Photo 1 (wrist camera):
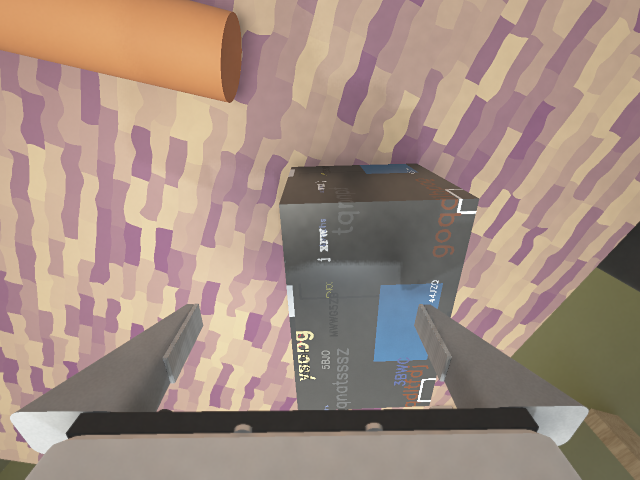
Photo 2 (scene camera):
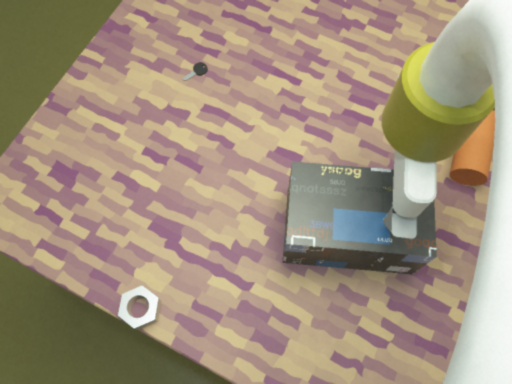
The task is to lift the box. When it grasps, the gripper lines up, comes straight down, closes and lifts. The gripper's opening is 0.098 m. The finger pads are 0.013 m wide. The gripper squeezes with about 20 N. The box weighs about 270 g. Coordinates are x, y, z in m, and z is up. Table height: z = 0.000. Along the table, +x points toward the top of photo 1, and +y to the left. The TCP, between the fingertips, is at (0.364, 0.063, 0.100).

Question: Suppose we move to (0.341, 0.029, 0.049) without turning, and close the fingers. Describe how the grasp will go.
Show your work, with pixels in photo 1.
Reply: Open fingertips: (288, 287) and (435, 288)
Their height above the table: 0.049 m
Way in: clear.
The fingers overlap it by 0.033 m from their tips.
Width at the pads: 0.089 m
Once gripped, the pads press on it head-on.
Weight: about 270 g
Center of mass: (358, 283), 0.005 m horizontally from the middle of where it's gripped
The pads can hold that.
Answer: It's held firmly, and lifts cleanly.

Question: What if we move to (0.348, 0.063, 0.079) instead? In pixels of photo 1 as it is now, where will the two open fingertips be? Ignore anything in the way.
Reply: (221, 310) and (398, 311)

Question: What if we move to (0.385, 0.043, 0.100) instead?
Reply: (242, 275) and (470, 276)
